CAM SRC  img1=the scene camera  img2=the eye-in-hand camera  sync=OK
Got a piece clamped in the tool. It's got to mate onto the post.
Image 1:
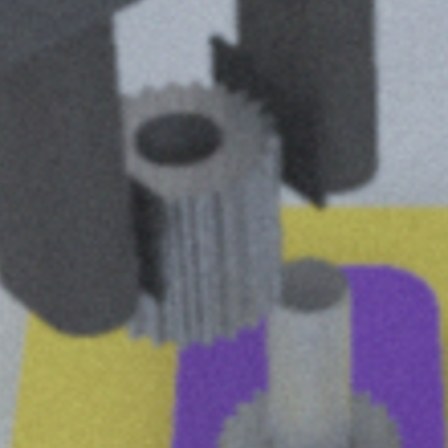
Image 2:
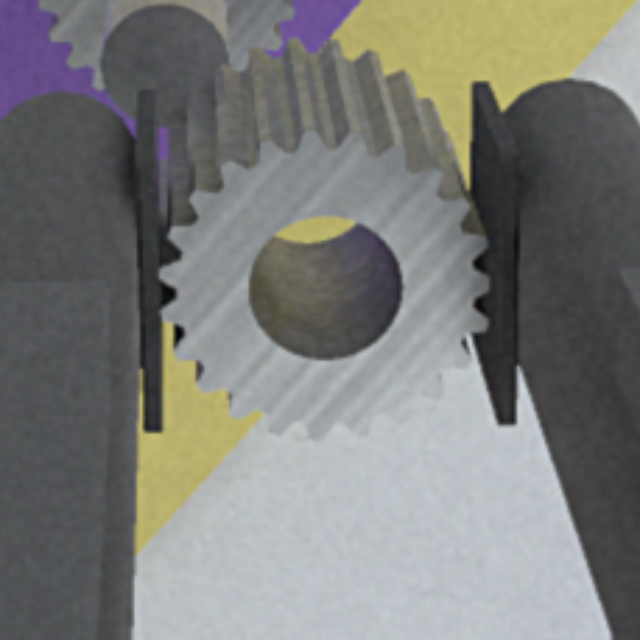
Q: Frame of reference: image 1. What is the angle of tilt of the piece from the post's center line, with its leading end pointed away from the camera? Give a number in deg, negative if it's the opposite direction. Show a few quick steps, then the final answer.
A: If it were straight, the piece would be seen about 48° from end-on
It's seen about 50° from end-on
Its tail end leans 50 - 48 = 2° further from the camera, so its leading end points nearer to the camera
=> -2
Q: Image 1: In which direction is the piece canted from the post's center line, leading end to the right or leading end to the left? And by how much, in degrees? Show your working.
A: Leading end at (188, 284)
20 mm back along its center line: (179, 162)
If it were straight, that would be at (183, 164)
The difference has a component of 3.3 px to the left
At about 7.97 px/mm, that's 3.3 / 7.97 = 0.4 mm
Its tail end leans asin(0.4 / 20) = 1° that way, so its leading end points to the right
=> right, 1 deg
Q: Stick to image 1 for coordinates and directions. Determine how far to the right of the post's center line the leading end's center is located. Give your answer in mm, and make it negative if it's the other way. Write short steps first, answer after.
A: Leading end at (188, 284), post at (307, 284)
Gap along the axis ≈ 0.4 mm
Pushed straight on, it lands at (188, 286)
Its miss has a component of 119.1 px to the left
Scale that way ≈ 7.7 px/mm
Offset = 119.1 / 7.7 = 15.5 mm
=> -15.5
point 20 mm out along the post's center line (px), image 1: (306, 165)
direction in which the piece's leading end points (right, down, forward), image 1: [0.01, 0.84, 0.55]
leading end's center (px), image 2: (307, 178)
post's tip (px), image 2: (165, 66)
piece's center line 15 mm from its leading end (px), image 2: (318, 245)
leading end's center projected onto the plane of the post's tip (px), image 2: (307, 176)
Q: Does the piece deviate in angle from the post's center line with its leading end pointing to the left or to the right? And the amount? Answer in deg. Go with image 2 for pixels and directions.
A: 0 deg
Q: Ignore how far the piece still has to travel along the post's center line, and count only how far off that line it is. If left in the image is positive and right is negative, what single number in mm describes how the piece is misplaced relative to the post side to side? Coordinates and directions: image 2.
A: -11.2 mm
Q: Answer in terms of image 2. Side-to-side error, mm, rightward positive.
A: 11.2 mm
